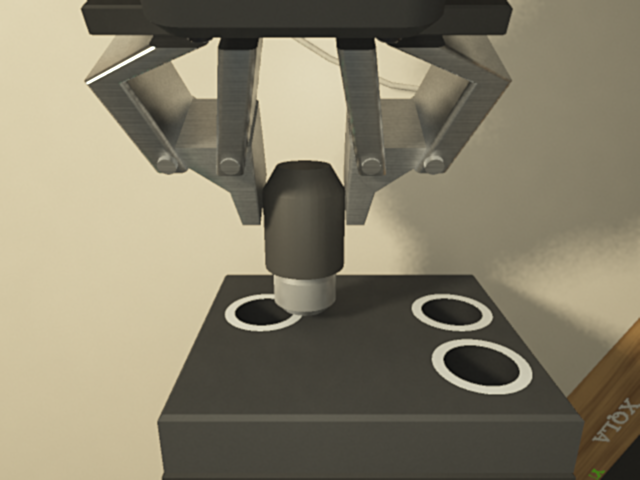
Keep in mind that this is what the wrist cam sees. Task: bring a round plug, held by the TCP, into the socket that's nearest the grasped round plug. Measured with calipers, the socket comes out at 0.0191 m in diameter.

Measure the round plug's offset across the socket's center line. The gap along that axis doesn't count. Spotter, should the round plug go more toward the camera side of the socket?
No
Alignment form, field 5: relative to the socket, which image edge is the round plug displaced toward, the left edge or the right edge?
Right edge
